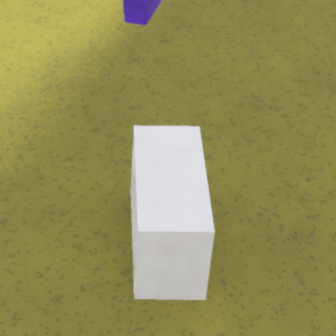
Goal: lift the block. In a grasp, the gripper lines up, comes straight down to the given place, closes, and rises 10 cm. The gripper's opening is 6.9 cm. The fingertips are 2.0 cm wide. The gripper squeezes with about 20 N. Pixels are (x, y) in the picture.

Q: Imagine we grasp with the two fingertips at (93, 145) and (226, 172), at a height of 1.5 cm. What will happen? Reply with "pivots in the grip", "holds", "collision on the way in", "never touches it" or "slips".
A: slips
